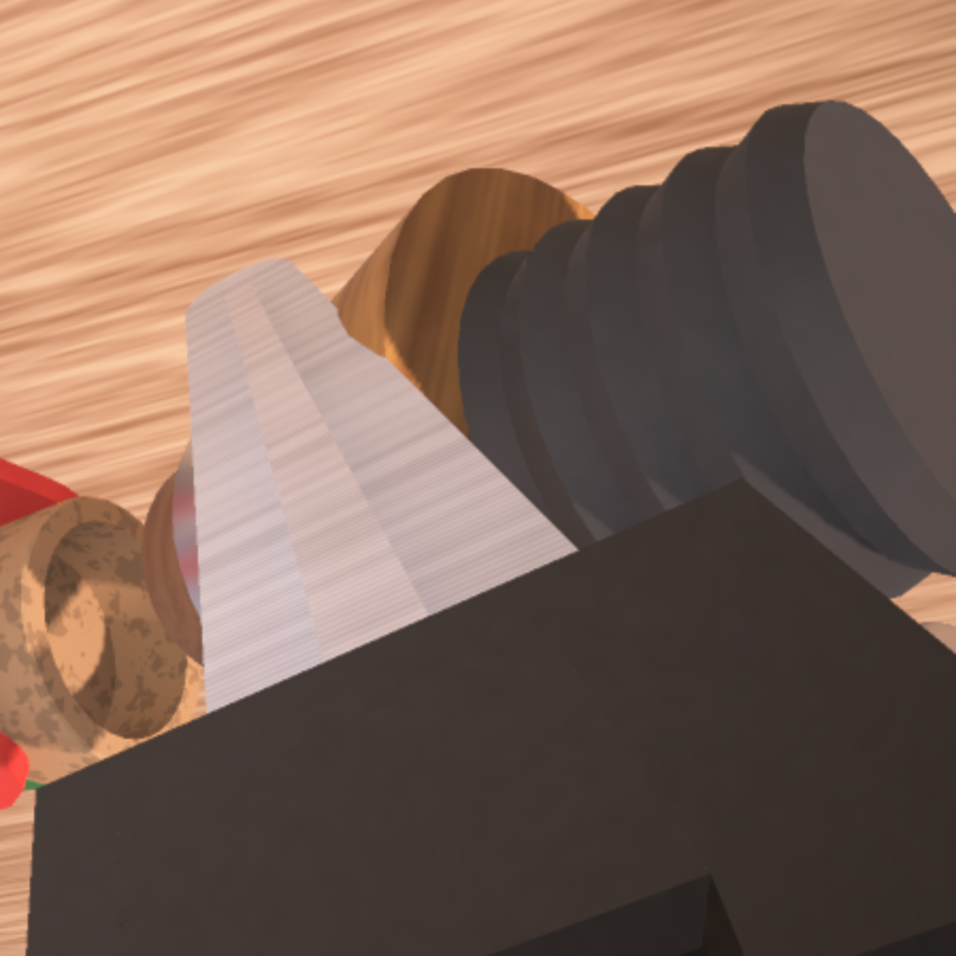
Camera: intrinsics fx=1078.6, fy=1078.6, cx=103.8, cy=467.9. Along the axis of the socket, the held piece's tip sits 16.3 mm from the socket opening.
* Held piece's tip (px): (228, 570)
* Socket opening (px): (120, 627)
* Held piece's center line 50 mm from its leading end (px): (565, 449)
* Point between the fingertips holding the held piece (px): (325, 459)
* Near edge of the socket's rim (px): (51, 649)
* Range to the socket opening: 14.8 cm
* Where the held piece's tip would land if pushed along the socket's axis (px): (132, 600)

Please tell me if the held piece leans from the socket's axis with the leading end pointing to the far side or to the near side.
Far side

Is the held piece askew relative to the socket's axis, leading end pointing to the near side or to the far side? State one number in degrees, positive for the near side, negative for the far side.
-17

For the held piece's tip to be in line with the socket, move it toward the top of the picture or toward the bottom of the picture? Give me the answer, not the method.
Down

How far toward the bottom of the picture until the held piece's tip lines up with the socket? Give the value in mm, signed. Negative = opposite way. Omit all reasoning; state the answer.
3.0

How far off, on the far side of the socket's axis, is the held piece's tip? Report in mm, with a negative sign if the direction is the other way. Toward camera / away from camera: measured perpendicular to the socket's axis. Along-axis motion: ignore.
4.6

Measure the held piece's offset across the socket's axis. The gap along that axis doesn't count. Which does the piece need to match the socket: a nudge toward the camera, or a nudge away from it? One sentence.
It needs a nudge toward the camera.
